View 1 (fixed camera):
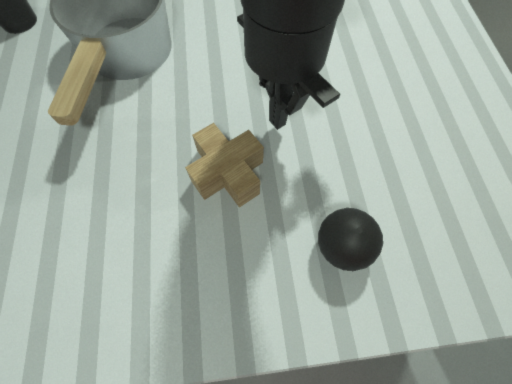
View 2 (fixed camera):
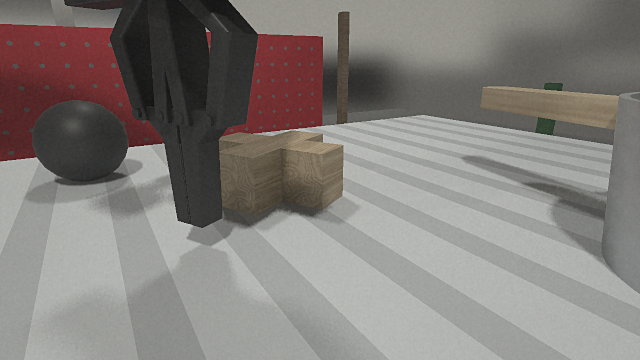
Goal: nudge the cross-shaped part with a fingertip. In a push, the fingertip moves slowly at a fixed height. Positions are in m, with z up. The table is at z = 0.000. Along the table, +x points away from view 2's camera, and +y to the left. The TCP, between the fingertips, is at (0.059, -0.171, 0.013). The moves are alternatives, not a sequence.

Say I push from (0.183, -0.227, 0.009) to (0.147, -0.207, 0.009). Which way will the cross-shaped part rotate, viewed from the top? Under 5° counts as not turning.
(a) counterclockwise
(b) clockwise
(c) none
c

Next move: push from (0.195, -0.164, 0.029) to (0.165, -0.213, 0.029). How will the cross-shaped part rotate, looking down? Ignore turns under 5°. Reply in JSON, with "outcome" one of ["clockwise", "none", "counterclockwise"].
{"outcome": "clockwise"}

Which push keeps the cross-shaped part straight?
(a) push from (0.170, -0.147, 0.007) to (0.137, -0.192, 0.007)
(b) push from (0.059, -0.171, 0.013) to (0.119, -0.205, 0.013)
(a)
